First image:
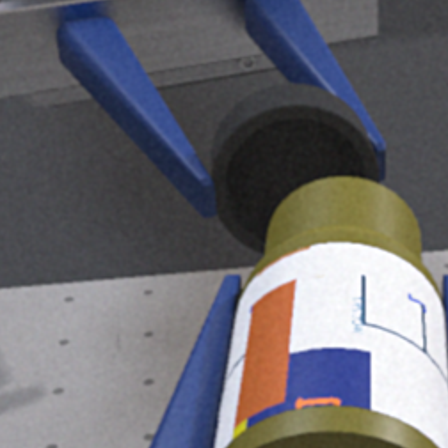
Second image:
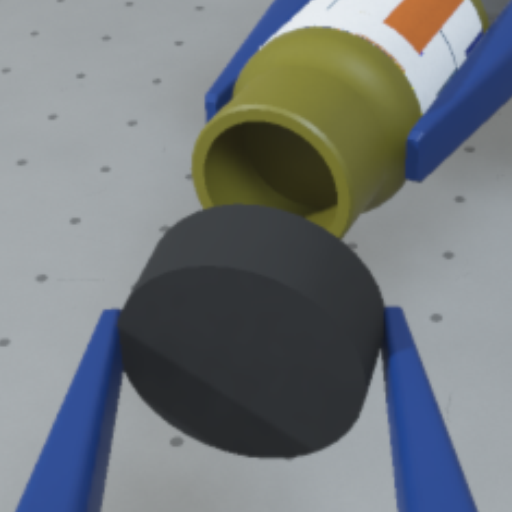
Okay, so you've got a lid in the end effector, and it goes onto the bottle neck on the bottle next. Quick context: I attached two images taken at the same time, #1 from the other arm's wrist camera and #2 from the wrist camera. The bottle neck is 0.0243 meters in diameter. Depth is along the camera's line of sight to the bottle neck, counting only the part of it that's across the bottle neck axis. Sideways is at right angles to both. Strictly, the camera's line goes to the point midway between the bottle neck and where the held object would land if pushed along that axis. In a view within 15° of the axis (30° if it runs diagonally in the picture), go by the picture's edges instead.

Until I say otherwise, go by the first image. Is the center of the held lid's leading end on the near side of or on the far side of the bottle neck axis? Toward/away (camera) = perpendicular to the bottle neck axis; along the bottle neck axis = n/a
Far side

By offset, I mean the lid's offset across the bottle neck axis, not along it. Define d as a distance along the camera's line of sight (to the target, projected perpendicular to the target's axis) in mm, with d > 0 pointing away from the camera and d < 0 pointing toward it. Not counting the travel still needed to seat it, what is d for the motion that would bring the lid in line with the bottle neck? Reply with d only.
-3.5

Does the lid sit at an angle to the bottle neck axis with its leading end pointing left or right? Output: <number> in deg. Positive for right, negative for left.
7

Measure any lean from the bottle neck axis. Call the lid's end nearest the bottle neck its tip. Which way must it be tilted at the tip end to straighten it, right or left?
left

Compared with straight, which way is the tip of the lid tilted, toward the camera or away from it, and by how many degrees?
Toward the camera, 8°

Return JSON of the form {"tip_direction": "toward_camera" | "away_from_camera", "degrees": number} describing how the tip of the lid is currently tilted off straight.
{"tip_direction": "toward_camera", "degrees": 8}

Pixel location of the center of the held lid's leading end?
x=296, y=184

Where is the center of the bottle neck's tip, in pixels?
x=344, y=240

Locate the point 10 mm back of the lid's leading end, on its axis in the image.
x=292, y=163

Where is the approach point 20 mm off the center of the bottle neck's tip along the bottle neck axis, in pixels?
x=346, y=177

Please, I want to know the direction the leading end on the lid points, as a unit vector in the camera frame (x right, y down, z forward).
[0.13, 0.39, -0.91]

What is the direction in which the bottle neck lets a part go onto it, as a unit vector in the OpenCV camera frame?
[0.00, 0.51, -0.86]

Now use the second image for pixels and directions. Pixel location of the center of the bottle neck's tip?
x=269, y=187

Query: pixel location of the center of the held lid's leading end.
x=266, y=301

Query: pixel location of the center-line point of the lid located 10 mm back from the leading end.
x=243, y=357

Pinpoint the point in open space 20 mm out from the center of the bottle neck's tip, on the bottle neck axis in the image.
x=205, y=260

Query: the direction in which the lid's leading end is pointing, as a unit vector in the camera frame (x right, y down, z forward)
[0.24, -0.59, 0.77]

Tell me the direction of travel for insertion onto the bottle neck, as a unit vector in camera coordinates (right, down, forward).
[0.37, -0.46, 0.81]

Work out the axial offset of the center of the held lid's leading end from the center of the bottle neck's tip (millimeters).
21.9 mm

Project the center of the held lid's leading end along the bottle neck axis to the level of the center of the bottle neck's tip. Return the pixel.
x=331, y=217

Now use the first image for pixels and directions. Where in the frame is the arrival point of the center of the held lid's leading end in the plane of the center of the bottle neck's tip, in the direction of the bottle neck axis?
x=287, y=254

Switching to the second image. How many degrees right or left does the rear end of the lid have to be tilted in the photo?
10° left.

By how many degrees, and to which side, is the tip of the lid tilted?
10° to the left

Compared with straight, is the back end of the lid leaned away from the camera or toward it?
Away from the camera

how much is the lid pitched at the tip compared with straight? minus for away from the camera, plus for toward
+2°
